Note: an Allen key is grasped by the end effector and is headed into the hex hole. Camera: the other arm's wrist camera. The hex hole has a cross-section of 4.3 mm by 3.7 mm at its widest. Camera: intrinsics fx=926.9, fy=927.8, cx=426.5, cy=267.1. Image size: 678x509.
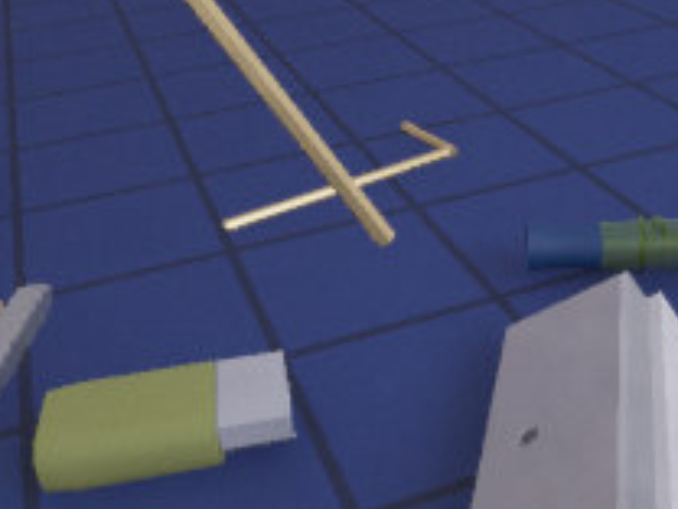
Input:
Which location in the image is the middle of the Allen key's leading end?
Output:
(387, 241)
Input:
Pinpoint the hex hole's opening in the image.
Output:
(527, 436)
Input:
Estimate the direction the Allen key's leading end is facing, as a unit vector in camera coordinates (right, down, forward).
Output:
[0.58, 0.75, 0.33]
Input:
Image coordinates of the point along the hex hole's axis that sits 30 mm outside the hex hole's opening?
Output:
(425, 306)
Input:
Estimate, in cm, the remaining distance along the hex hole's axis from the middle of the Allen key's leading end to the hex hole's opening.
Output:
4.2 cm
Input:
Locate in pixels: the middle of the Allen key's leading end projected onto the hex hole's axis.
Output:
(379, 248)
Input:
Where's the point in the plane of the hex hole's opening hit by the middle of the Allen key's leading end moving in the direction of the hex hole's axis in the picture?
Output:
(534, 428)
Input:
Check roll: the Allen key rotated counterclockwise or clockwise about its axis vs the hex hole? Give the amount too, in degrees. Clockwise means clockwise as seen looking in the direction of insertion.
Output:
Hard to tell from this view: somewhere between 62 deg clockwise and 8 deg counterclockwise. I'd look again from closer, or from another side.
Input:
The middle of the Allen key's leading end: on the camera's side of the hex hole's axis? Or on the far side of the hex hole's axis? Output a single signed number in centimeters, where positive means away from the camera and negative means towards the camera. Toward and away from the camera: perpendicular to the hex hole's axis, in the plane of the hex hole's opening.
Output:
0.1
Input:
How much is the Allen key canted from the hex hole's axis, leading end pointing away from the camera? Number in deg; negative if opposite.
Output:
0
